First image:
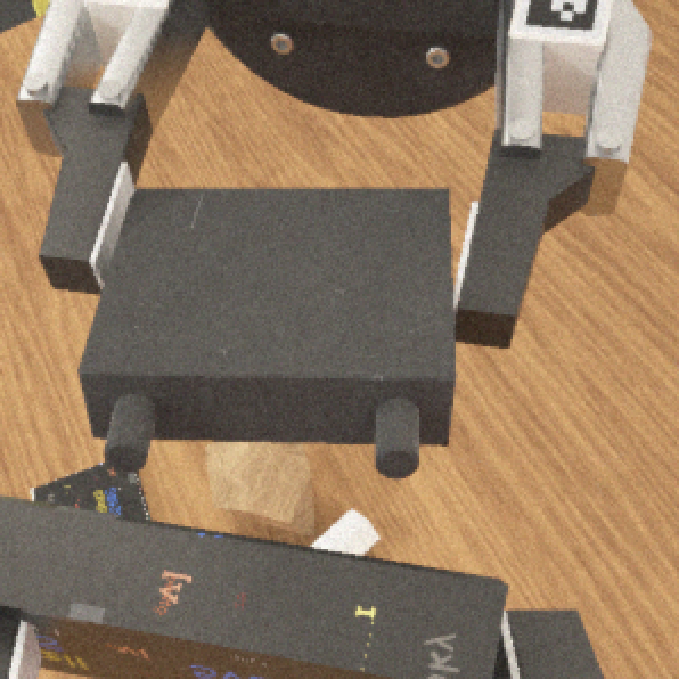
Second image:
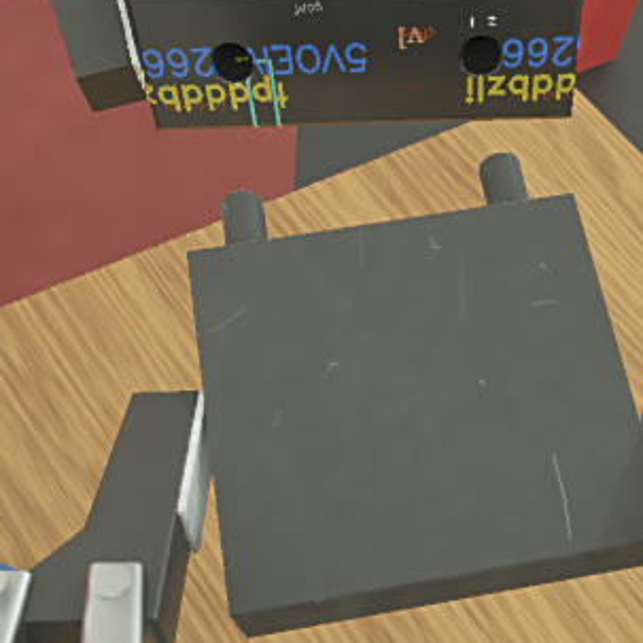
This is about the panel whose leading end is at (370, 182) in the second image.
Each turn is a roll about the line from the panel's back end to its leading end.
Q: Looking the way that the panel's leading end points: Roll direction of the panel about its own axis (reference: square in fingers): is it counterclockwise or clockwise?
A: Clockwise

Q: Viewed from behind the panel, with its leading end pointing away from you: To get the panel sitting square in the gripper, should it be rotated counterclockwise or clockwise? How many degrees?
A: Counterclockwise, 2 degrees

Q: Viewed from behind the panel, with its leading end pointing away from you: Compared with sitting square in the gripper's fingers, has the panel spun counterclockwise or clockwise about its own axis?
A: Clockwise

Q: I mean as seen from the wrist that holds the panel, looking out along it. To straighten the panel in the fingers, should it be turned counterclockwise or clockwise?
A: Counterclockwise
